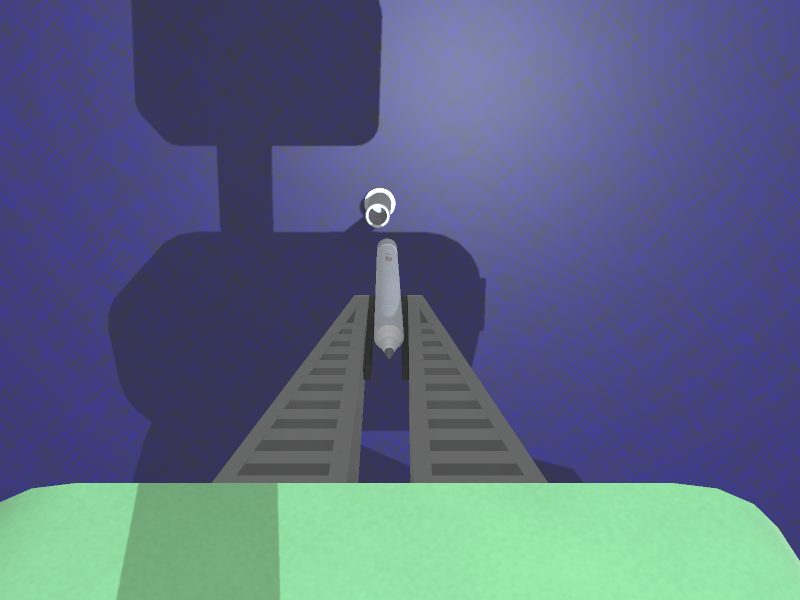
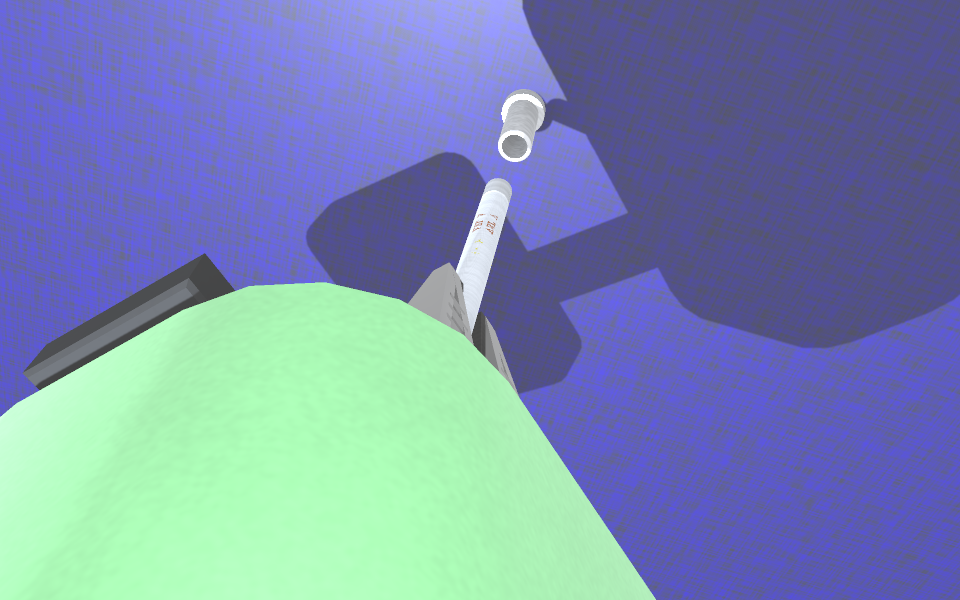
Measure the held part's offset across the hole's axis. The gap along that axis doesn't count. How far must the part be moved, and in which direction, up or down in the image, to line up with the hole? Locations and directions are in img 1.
3.1 mm up
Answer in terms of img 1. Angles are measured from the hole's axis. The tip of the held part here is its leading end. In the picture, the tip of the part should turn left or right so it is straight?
right
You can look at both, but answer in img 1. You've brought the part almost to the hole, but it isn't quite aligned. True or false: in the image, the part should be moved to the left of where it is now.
True
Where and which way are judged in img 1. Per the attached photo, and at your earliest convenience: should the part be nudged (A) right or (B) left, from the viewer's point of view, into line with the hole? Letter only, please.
B
